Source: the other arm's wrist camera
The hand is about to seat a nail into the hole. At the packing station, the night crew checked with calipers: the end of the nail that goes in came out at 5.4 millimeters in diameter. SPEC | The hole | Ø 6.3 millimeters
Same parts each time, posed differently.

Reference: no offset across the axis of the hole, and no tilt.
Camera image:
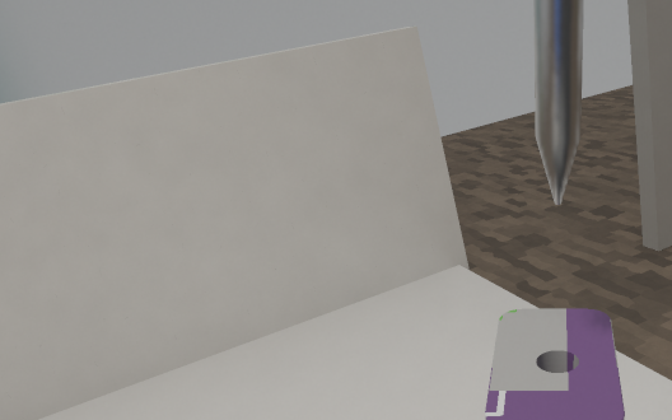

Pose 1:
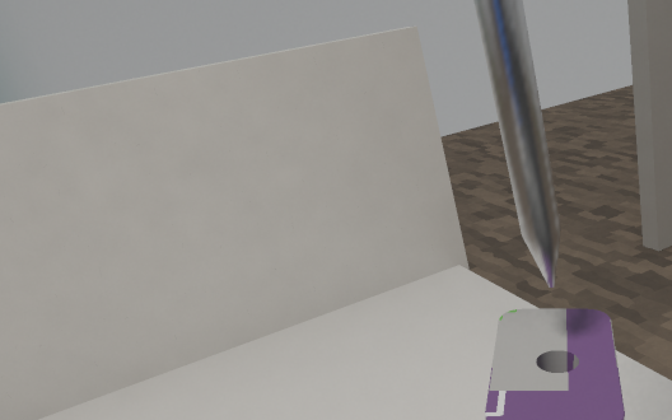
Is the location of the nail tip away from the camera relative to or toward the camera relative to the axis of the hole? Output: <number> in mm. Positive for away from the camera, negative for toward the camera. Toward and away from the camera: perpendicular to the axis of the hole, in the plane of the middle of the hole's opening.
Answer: 2.8
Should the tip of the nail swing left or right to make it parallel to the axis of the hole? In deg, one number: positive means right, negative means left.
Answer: -10
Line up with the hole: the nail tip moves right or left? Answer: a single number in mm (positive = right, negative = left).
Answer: 0.8
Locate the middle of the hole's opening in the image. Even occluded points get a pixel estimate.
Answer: x=557, y=361

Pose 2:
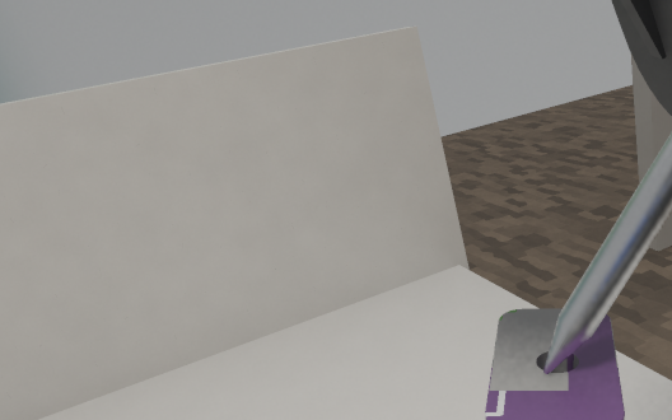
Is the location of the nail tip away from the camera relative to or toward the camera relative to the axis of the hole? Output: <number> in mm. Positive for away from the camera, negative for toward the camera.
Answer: -3.6
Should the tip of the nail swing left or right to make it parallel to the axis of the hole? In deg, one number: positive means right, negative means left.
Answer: 31
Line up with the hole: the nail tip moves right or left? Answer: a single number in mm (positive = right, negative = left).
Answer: 1.7
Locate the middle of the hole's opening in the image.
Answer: x=557, y=361

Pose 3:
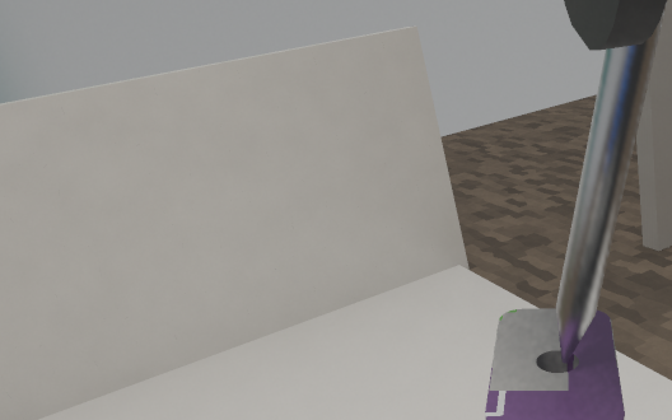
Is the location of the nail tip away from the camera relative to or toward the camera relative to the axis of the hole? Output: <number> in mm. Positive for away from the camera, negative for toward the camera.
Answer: -3.1
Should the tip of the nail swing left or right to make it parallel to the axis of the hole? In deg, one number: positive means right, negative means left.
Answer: 10
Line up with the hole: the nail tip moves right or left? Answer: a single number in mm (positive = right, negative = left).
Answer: -1.0
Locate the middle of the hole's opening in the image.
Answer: x=557, y=361

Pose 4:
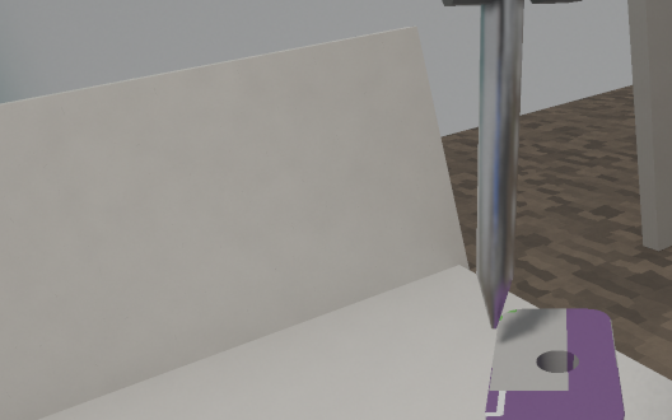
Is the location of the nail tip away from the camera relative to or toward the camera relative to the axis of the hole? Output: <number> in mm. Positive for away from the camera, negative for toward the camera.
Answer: 4.6
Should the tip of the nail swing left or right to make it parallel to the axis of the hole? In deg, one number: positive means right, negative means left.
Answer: 4
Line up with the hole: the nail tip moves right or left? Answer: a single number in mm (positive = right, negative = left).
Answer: 9.2
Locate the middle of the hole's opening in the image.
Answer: x=557, y=361

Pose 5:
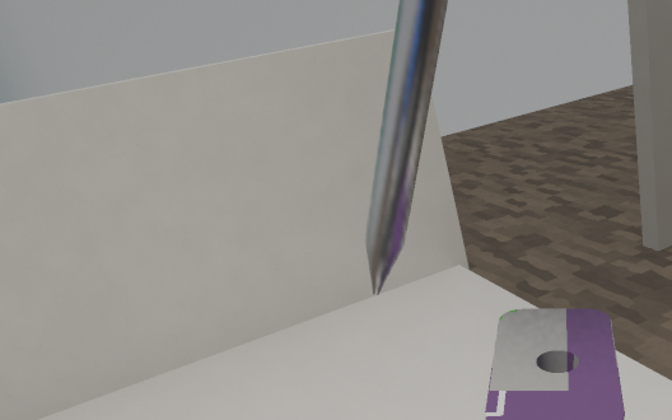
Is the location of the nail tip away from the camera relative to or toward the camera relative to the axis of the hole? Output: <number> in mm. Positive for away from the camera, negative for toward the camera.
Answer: 8.3
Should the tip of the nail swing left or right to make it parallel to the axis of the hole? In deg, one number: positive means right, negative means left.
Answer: 16
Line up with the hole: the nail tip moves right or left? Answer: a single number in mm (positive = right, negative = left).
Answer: 25.3
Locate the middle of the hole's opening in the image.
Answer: x=557, y=361

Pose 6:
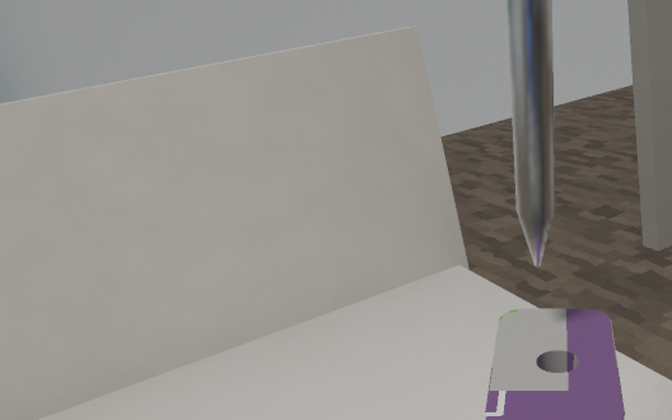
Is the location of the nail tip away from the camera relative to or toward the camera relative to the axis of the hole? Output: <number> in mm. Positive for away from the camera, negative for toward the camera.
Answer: 7.6
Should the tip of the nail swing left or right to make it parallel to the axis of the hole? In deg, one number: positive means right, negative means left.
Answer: -1
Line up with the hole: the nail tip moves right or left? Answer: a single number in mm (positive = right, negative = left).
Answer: 2.8
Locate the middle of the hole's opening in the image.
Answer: x=557, y=361

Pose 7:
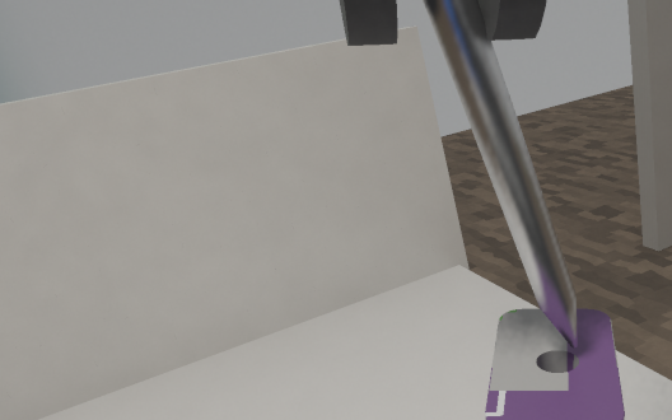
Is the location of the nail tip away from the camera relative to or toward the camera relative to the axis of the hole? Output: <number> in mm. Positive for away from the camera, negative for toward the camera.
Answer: 0.8
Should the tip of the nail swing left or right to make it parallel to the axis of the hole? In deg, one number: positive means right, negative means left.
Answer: -17
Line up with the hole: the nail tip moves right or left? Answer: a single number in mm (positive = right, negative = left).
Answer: -2.4
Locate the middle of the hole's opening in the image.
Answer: x=557, y=361
